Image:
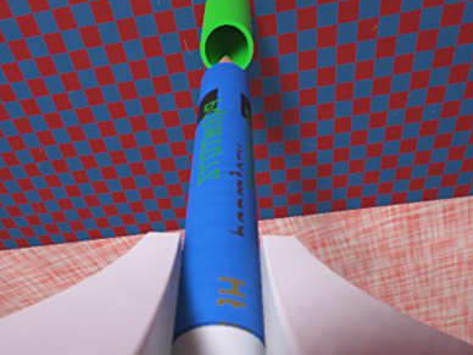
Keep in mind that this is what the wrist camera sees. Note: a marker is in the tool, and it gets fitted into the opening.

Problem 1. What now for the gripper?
It's lined up and straight, so guide it straight in.
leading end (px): [226, 57]
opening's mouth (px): [226, 49]
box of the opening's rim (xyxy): [204, 24, 248, 71]
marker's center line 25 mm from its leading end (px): [225, 85]
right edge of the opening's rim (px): [248, 49]
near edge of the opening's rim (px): [227, 24]
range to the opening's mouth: 19.5 cm
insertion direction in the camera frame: [0.03, -0.75, 0.66]
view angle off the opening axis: 20°
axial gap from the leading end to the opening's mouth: 7 mm
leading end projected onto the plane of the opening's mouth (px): [226, 49]
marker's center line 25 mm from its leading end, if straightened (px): [225, 85]
